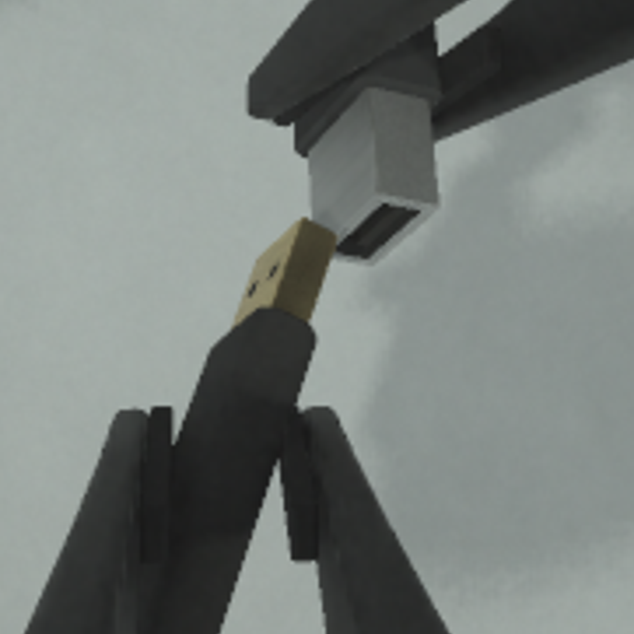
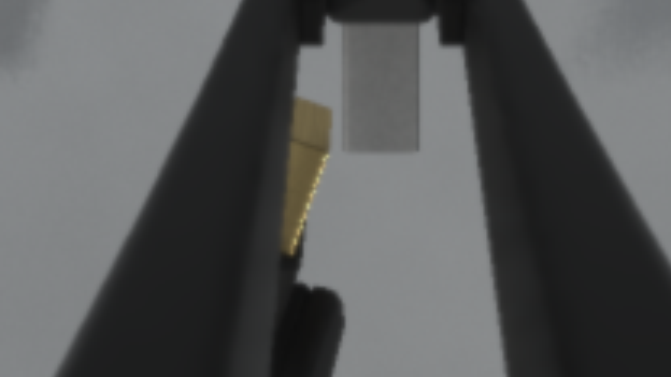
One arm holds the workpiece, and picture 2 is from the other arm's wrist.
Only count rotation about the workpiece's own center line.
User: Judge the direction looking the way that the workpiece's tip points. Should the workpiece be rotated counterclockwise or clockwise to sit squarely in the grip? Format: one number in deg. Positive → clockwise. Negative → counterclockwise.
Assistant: -24

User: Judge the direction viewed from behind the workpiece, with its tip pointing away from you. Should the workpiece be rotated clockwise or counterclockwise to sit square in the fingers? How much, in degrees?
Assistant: 24° counterclockwise

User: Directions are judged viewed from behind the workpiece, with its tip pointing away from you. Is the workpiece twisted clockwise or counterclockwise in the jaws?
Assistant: clockwise

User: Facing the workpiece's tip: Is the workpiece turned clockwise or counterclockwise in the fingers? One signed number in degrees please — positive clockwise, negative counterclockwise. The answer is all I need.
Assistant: -24
